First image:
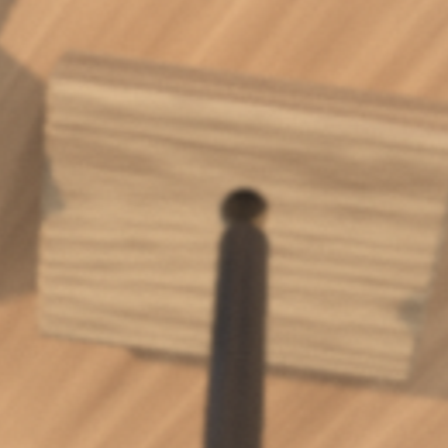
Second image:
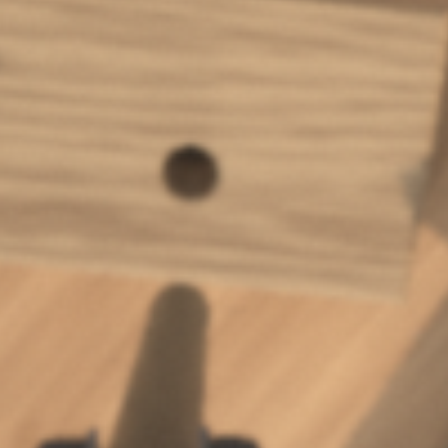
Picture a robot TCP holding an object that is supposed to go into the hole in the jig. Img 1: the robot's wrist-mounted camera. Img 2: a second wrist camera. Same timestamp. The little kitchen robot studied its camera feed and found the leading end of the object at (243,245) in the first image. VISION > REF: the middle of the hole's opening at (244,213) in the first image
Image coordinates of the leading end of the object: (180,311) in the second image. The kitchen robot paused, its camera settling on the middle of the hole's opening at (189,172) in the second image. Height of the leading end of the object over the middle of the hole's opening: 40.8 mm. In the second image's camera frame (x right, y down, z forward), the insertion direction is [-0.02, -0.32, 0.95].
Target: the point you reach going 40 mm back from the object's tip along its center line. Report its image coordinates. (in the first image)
(234,404)
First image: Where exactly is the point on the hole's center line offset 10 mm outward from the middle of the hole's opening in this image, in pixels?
(243,231)
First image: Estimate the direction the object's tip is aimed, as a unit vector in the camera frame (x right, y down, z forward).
[0.05, -0.73, 0.68]
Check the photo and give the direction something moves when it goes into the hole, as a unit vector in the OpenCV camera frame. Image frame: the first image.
[0.04, -0.56, 0.83]
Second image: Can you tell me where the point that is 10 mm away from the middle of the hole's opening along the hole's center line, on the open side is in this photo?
(188,190)
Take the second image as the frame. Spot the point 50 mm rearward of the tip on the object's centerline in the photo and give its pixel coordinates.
(168,378)
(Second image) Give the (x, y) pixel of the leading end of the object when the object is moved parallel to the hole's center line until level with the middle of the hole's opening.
(188,222)
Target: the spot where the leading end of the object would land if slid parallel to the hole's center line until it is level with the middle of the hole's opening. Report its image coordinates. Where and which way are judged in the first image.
(247,169)
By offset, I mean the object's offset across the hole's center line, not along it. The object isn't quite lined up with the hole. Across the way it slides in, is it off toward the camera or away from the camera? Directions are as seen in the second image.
away
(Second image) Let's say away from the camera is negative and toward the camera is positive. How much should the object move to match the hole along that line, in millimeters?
+9 mm
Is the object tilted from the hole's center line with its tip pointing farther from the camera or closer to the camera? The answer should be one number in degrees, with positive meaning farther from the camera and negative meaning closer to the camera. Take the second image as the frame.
13
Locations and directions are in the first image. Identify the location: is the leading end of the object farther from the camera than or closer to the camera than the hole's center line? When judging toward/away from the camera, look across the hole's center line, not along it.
closer
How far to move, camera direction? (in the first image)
9 mm away from the camera.
